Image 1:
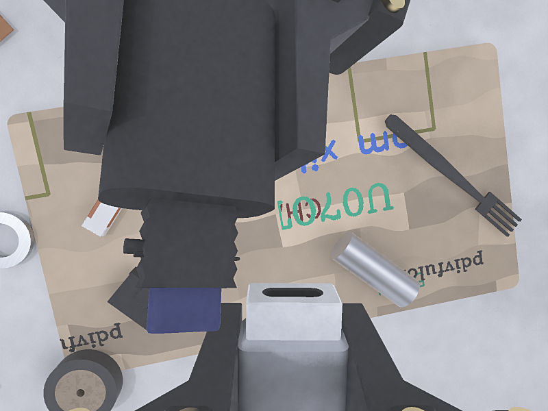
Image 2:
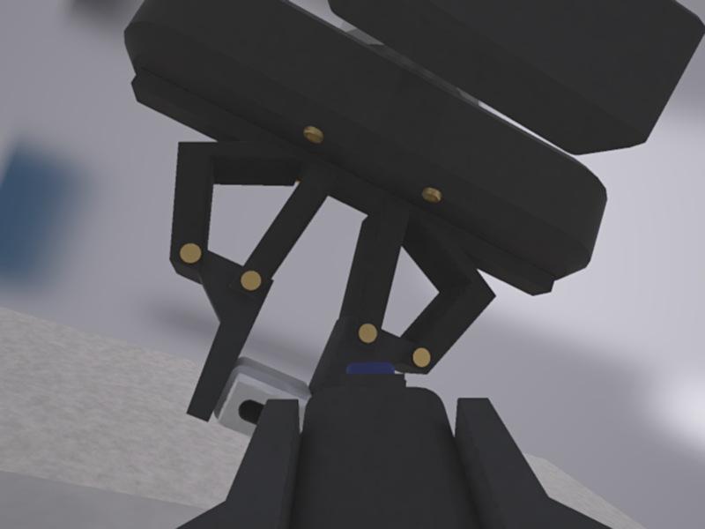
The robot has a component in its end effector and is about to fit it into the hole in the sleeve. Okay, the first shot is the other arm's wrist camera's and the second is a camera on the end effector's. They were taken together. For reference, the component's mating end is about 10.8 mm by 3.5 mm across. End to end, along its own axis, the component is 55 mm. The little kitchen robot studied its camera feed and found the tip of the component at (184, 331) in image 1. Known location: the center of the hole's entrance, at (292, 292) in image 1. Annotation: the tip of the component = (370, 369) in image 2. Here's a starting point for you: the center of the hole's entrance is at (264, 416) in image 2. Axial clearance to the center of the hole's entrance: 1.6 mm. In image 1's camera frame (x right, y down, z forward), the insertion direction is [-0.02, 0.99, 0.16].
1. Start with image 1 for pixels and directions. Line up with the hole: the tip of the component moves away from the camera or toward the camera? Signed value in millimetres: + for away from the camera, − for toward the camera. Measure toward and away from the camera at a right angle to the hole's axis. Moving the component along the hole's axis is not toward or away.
18
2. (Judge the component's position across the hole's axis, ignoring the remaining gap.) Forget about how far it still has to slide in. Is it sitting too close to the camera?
Yes
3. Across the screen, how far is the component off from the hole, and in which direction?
18 mm to the left
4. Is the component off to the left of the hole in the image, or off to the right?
It's off to the left.
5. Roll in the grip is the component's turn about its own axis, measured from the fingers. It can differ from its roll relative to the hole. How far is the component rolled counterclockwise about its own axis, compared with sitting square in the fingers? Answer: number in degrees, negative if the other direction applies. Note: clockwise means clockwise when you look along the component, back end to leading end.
0
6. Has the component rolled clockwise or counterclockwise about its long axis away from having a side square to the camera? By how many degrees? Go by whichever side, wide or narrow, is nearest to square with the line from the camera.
counterclockwise, 15 degrees
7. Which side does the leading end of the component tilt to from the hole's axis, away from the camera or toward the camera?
toward
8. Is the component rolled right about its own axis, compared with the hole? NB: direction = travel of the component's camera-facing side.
yes
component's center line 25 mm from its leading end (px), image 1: (192, 168)
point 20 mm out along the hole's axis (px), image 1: (295, 190)
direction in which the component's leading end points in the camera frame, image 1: [0.00, 0.97, -0.23]
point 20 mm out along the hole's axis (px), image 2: (265, 447)
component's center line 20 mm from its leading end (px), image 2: (375, 425)
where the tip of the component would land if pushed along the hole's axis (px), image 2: (368, 367)
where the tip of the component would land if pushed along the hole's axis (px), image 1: (184, 341)
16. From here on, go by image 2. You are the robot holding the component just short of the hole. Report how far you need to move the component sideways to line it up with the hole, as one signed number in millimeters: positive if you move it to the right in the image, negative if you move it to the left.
-23 mm
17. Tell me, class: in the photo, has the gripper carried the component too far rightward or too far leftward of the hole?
It has carried it too far rightward.
